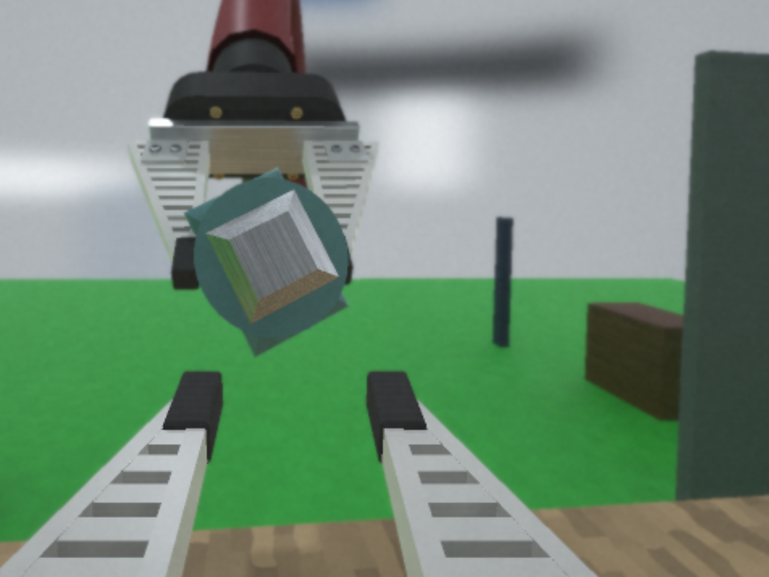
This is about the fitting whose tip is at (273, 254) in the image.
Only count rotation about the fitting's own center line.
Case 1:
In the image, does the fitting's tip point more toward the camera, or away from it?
toward
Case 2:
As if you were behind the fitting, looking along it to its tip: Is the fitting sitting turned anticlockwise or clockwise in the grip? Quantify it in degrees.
clockwise, 26°
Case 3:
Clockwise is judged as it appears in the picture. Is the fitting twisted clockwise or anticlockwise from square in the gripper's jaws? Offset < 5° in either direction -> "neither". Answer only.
anticlockwise
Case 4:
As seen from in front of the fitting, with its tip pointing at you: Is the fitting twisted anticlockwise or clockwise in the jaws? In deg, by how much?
anticlockwise, 26°
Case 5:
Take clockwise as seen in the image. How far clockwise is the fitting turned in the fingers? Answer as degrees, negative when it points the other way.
-26
